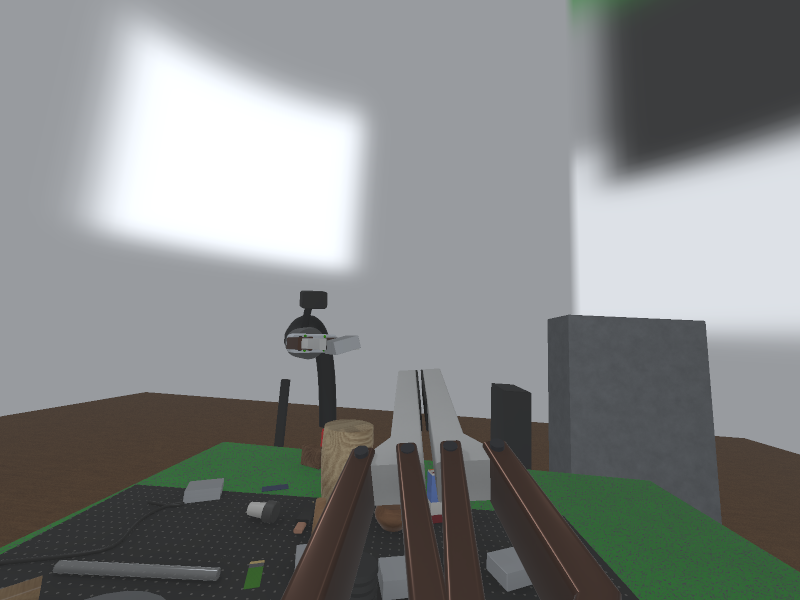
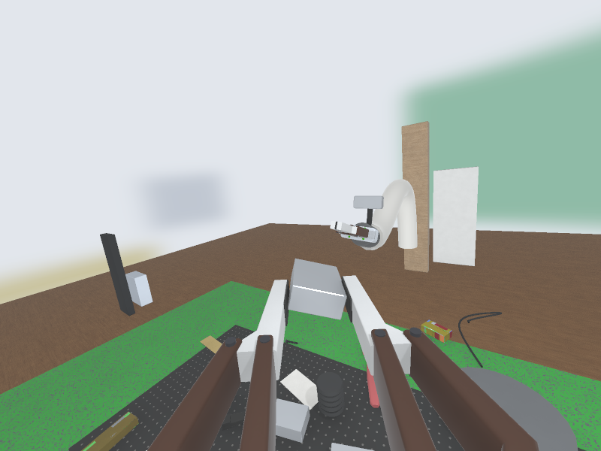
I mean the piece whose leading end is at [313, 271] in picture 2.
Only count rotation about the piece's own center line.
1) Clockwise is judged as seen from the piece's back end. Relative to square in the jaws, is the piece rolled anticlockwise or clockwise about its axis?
Clockwise

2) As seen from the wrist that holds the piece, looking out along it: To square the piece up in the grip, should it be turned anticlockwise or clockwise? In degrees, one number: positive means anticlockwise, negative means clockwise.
16
